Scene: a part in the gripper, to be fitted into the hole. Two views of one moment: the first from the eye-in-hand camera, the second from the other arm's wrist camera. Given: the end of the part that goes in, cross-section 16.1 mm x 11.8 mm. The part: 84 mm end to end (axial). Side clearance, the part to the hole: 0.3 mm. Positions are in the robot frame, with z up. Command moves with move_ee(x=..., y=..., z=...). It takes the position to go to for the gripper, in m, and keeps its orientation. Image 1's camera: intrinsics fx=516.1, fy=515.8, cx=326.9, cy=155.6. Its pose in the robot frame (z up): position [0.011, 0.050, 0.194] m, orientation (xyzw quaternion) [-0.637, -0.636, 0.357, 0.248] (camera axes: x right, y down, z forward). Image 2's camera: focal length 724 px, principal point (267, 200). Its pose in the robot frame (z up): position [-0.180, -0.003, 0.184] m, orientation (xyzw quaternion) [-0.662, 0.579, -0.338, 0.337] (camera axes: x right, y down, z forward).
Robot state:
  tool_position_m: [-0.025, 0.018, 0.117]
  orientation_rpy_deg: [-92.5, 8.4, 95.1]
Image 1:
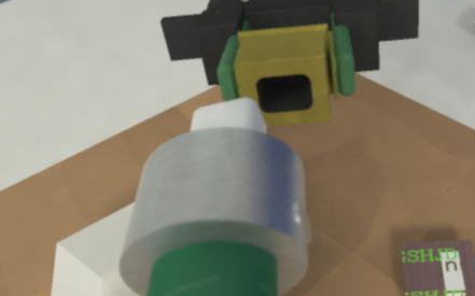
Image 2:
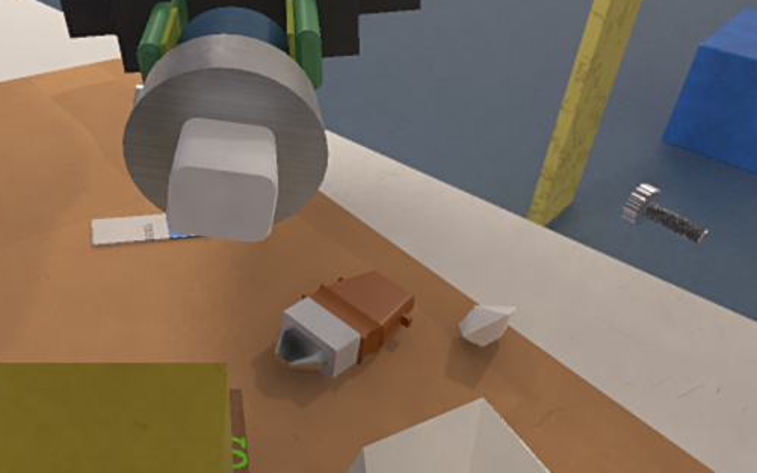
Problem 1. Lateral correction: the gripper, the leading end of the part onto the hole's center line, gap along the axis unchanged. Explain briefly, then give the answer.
Now at [-0.025, 0.018, 0.117]
Move by [0.000, 0.011, -0.010]
x: -0.025 + 0.000 = -0.025
y: 0.018 + 0.011 = 0.029
z: 0.117 - 0.010 = 0.107
Answer: move_ee(x=-0.025, y=0.029, z=0.107)
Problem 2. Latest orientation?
[-92.5, 8.4, 95.1]
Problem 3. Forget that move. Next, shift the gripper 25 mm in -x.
move_ee(x=-0.050, y=0.018, z=0.117)
